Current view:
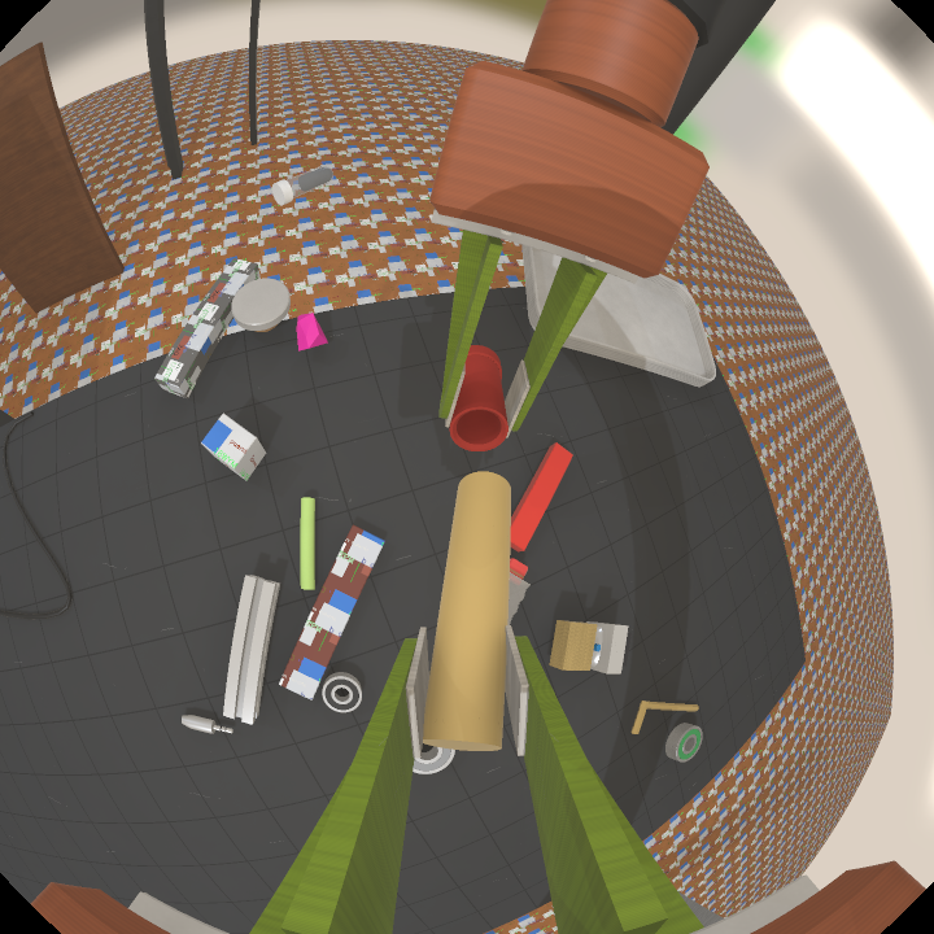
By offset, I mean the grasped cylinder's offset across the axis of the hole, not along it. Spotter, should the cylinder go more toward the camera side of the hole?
No

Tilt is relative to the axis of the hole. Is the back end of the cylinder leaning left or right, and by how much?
Left, 6°

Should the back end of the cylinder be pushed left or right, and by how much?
Right, 6°

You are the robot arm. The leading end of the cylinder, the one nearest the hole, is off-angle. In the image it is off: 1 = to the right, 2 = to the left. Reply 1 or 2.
1

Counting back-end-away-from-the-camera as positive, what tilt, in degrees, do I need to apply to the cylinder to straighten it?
5 degrees

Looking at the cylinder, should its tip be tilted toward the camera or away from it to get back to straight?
toward

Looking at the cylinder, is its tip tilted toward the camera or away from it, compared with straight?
away
